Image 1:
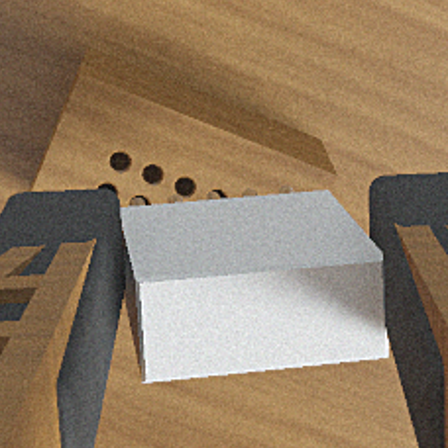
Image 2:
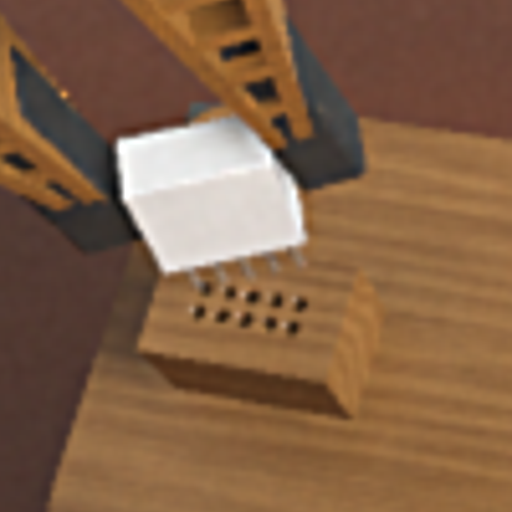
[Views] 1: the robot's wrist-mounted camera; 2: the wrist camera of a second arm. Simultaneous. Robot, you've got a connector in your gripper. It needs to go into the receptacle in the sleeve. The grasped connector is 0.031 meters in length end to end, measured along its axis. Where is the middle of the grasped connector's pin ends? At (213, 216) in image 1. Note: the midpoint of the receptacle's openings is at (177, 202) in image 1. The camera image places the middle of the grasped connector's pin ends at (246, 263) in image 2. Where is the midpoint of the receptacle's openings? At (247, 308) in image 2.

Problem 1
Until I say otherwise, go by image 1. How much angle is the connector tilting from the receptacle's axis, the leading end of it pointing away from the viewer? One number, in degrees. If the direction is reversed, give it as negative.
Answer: 2
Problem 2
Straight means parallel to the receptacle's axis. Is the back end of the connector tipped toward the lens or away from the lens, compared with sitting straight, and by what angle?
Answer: Toward the lens, 2°
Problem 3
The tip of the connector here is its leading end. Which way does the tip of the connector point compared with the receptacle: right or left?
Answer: Left
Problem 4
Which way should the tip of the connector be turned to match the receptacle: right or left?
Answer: Right
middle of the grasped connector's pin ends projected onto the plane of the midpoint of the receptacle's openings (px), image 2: (269, 292)
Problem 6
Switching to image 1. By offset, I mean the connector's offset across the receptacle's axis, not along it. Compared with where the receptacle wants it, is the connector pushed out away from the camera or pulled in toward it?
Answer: Pulled in
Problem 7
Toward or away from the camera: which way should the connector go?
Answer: Away from the camera
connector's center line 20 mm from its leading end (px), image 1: (243, 277)
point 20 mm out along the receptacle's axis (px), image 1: (180, 265)
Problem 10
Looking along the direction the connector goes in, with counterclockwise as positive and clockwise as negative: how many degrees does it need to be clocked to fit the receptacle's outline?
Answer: -26°
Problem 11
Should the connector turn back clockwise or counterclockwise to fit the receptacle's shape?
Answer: clockwise
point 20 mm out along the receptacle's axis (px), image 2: (202, 250)
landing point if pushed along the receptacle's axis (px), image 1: (209, 186)
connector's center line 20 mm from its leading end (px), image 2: (212, 193)
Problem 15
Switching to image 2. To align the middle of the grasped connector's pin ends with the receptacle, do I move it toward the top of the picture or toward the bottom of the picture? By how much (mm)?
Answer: 2.1 mm down
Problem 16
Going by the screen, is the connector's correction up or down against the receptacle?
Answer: The correction is down on the screen.
